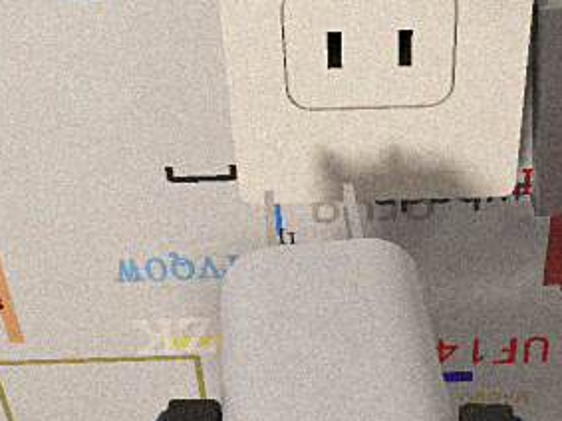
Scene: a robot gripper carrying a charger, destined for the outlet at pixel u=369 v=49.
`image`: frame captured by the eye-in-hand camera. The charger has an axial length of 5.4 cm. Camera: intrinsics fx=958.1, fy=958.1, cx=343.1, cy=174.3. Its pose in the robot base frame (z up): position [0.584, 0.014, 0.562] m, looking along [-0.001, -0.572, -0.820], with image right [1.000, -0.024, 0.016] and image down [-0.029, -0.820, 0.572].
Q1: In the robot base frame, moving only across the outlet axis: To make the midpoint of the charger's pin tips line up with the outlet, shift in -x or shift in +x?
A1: +x
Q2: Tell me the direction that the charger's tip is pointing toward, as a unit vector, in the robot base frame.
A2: [-0.09, 0.04, -0.99]
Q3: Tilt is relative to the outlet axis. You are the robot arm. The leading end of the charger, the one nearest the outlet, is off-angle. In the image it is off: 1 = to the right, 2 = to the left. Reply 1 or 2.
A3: 2
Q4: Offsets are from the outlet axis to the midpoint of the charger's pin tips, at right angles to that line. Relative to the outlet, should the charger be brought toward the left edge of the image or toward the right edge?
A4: It should be brought toward the right edge.
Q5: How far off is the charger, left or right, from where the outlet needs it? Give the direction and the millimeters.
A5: 11.0 mm left
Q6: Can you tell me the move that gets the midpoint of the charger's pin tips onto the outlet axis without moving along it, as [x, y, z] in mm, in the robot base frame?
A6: [11.1, 11.8, 0.0]
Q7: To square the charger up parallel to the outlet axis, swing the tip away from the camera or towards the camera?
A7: away
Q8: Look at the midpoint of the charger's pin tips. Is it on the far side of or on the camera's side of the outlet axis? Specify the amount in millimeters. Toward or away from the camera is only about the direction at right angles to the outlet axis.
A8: far side, 11.9 mm
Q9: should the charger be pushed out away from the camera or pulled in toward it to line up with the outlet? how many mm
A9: pulled in toward the camera, 11.9 mm
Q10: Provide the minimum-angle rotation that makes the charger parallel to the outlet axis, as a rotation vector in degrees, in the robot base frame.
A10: [-2, -5, 0]
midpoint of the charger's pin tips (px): (308, 201)
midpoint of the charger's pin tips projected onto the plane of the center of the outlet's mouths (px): (310, 108)
